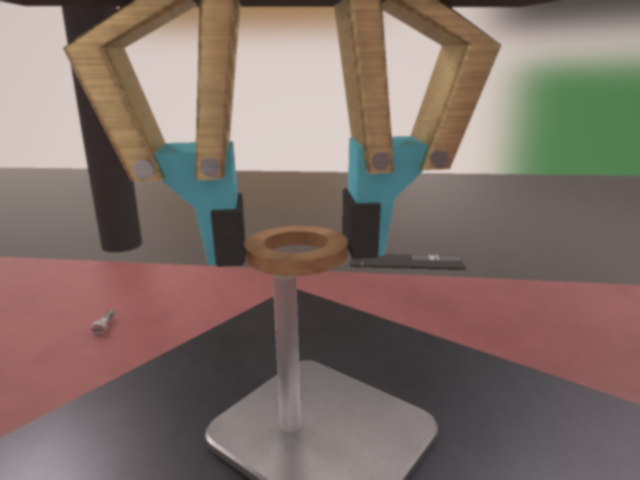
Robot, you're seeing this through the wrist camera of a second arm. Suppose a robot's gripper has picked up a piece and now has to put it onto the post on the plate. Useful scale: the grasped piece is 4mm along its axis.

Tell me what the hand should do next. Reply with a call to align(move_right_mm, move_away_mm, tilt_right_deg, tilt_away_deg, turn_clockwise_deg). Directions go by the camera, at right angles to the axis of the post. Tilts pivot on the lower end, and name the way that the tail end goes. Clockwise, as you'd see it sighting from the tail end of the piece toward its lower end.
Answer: align(-3.7, 1.4, 0, 0, 0)

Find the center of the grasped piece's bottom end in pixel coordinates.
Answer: [296, 256]

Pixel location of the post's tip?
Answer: [284, 274]

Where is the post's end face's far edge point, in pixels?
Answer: [284, 270]

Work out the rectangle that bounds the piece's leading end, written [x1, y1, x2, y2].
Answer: [245, 239, 347, 276]

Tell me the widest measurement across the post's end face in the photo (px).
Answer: 24 px

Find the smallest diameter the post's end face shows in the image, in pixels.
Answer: 9 px

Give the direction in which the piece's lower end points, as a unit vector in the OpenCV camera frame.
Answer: [0.02, 0.95, 0.33]

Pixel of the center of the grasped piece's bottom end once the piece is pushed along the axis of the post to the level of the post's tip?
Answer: [297, 276]

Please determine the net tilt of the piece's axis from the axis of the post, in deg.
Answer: 0°

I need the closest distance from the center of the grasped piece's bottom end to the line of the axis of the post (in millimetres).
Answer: 3.9 mm
